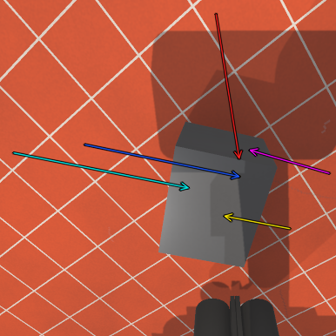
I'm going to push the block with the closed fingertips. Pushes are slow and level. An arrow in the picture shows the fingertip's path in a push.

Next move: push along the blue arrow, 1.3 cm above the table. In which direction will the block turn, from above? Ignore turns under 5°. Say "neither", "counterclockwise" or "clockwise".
clockwise
